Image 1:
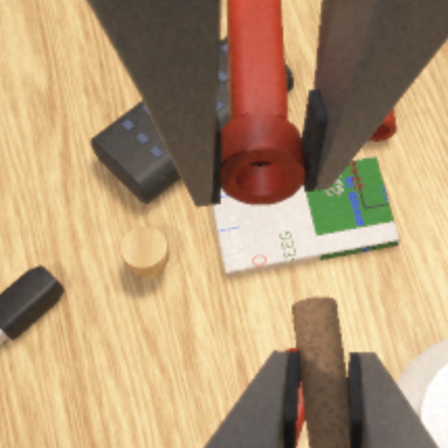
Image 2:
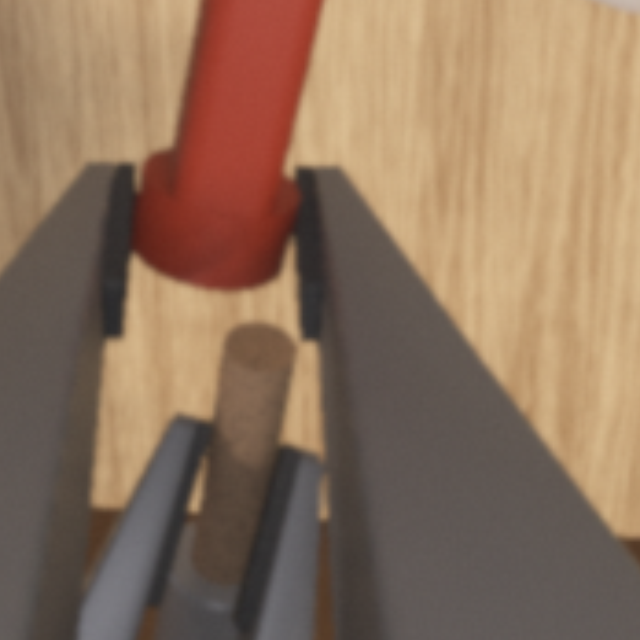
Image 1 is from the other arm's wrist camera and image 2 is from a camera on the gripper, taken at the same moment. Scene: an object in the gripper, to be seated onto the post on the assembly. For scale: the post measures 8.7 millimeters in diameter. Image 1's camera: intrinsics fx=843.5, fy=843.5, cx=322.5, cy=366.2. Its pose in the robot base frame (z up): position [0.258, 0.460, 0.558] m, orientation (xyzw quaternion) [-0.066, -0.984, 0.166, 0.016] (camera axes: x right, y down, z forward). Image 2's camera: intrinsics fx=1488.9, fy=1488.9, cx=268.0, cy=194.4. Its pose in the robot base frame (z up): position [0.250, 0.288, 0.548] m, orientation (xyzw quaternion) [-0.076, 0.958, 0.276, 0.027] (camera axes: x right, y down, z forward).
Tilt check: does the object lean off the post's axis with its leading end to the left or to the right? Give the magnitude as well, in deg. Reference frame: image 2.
3° left
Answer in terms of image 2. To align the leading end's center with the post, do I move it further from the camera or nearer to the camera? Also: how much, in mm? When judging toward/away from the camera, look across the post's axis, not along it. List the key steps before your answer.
Image 2: leading end at [206, 253], post at [260, 346]
Image 1: leading end at [261, 178], post at [314, 305]
Let g be the gap along the axis, d the offset away from image 2's camera, and s the offset to the right in image 2
s ≈ -7.4 mm
In image 2 it looks 8.4 mm out along the axis: 0.76 g + 0.66 d + 0.02 s = 8.4
In image 1 it looks 24.3 mm out along the axis: 0.94 g - 0.35 d - 0.03 s = 24.3
Solving: g = 21.3 mm, d = -11.6 mm
Answer: 11.6 mm further
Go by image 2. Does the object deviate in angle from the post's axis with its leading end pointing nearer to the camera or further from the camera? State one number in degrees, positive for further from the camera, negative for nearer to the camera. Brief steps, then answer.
Leading end at [206, 253]
20 mm back along its center line: [244, 72]
If it were straight, that would be at [228, 87]
The difference has a component of 21.1 px further from the camera
At about 5.41 px/mm, that's 21.1 / 5.41 = 3.9 mm
Its rear end leans asin(3.9 / 20) = 11° that way, so its leading end points nearer to the camera
Answer: -11
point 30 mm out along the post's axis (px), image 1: [295, 166]
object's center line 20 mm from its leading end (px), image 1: [257, 98]
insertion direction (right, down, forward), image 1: [0.13, 0.95, -0.28]
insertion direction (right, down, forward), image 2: [-0.13, 0.81, 0.58]
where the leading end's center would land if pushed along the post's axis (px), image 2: [185, 405]
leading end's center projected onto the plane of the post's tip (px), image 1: [274, 286]
